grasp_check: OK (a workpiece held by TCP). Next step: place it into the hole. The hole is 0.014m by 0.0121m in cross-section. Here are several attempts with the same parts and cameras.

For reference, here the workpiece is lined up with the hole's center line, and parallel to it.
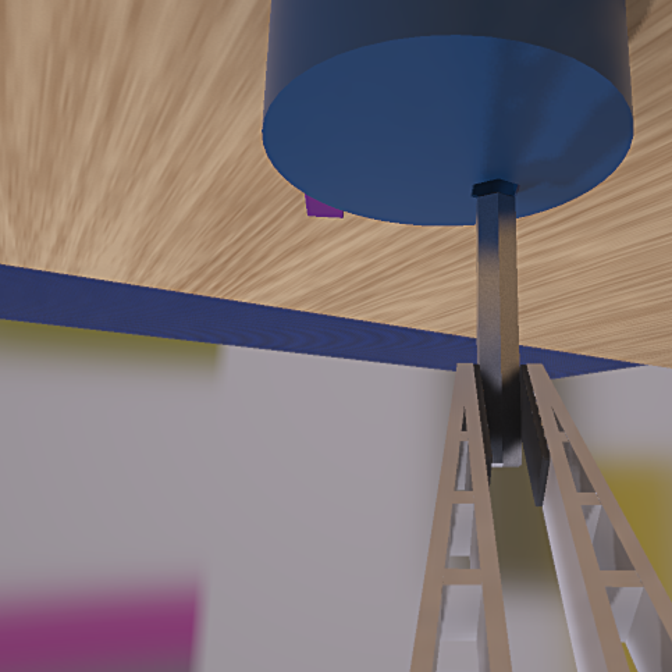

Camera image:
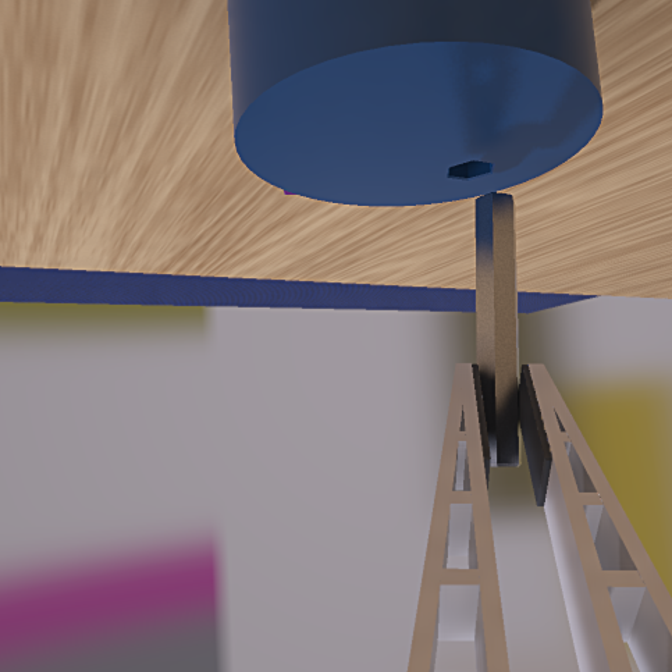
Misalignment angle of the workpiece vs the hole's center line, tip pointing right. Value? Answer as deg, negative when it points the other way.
4

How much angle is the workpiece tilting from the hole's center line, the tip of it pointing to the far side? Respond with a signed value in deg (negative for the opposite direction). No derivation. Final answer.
6

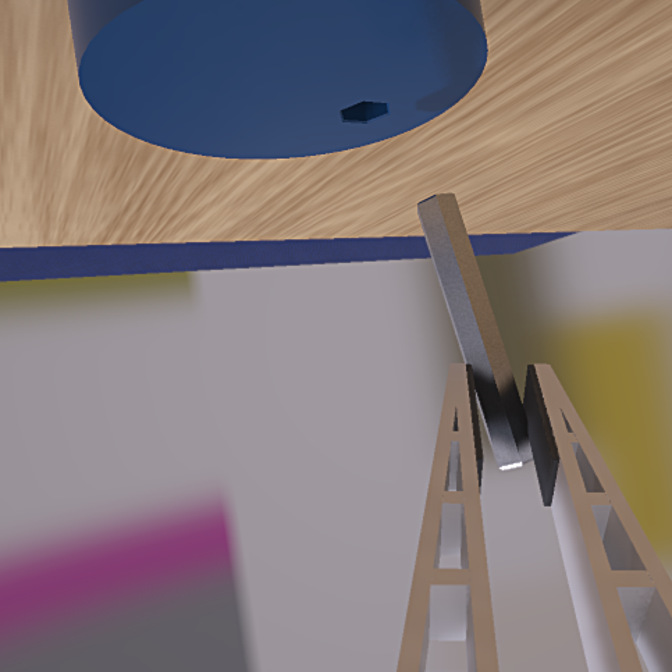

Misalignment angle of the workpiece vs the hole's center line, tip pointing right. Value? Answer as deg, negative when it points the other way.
-8

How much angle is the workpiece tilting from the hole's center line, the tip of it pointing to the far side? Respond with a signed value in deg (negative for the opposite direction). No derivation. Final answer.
4

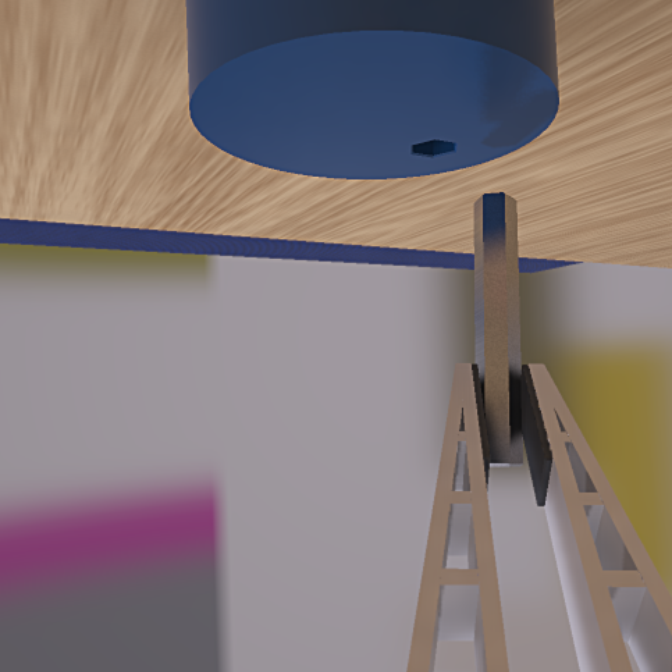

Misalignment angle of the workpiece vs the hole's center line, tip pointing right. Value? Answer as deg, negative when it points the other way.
2

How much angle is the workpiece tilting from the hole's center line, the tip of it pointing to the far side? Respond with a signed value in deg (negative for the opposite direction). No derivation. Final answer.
10

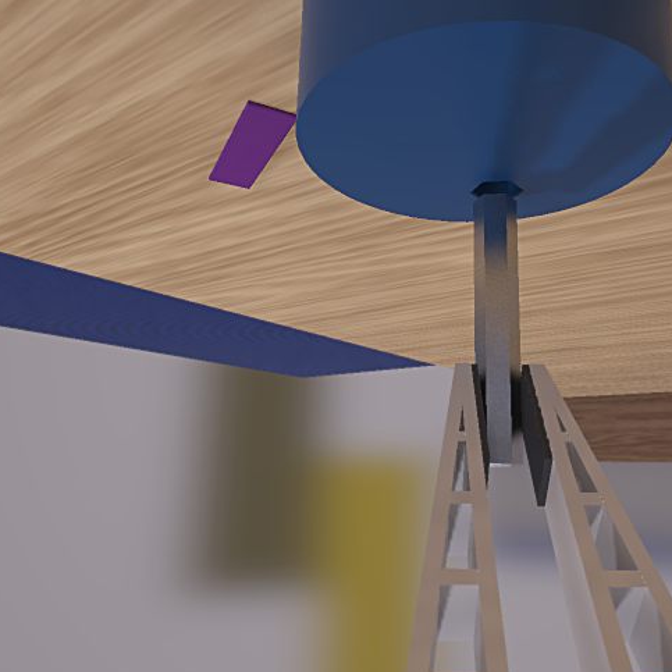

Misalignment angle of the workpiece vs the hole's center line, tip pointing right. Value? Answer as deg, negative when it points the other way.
0

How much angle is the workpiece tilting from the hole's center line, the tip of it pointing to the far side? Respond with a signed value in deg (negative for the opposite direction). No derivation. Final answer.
0

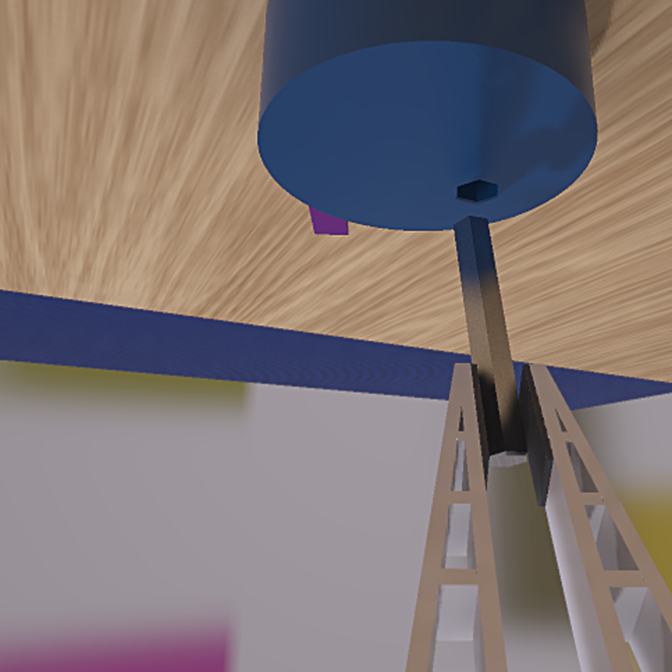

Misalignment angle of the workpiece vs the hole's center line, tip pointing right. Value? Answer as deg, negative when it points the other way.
-6

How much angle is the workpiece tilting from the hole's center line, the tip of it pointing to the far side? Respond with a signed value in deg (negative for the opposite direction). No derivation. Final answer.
12
